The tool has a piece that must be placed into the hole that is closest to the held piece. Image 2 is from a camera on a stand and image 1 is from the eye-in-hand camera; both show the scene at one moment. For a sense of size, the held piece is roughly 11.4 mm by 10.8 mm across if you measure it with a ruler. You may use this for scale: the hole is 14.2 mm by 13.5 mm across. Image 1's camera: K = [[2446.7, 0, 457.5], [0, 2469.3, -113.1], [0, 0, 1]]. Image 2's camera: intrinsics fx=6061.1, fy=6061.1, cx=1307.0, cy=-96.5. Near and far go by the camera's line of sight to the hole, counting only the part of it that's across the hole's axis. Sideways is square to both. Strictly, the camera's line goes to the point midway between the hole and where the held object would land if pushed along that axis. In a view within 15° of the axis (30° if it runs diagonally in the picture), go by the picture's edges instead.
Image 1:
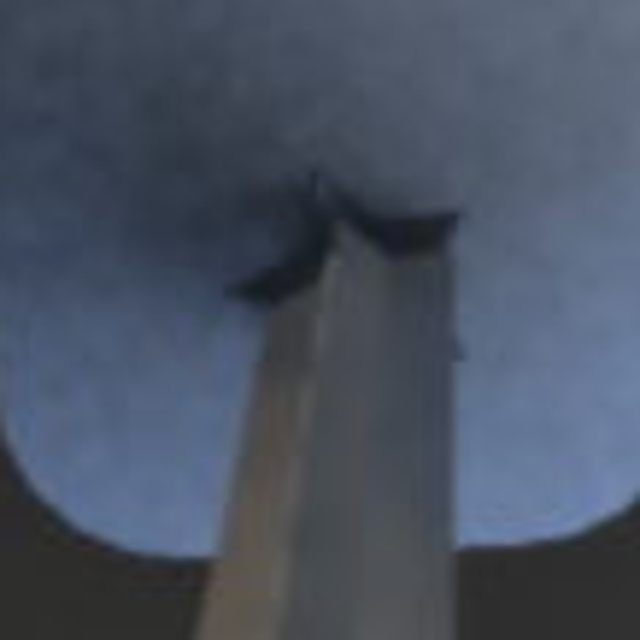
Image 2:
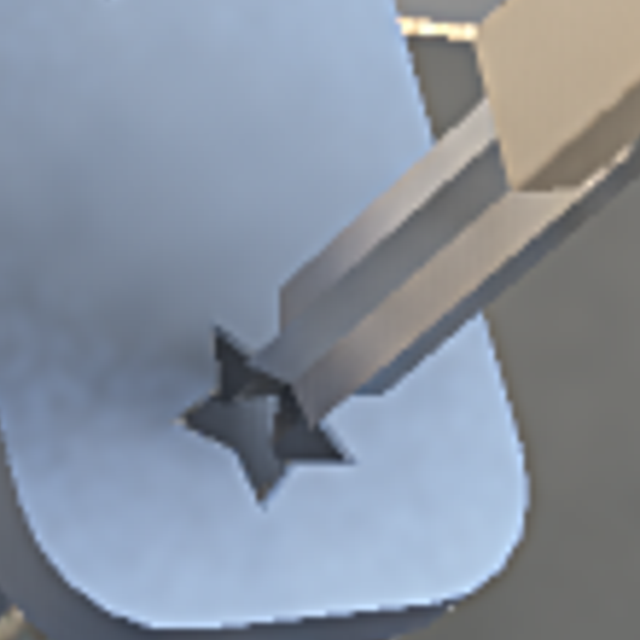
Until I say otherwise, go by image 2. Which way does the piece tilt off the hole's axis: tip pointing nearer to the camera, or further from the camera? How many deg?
5 deg further
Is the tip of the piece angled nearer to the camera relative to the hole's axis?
No
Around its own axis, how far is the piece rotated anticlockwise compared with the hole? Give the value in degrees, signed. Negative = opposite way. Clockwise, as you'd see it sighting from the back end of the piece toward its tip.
-1
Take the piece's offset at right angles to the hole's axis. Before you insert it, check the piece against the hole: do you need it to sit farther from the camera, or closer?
Closer
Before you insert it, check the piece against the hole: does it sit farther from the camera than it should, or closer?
Farther
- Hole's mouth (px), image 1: [358, 288]
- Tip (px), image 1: [371, 310]
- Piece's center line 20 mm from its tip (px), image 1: [357, 452]
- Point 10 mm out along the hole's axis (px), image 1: [364, 340]
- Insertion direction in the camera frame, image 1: [-0.08, -0.13, 0.99]
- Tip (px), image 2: [316, 356]
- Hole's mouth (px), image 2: [267, 414]
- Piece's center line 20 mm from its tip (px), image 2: [424, 261]
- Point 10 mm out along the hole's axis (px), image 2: [325, 361]
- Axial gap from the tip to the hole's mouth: 8 mm
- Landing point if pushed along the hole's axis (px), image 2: [268, 399]
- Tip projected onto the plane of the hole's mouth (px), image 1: [365, 270]
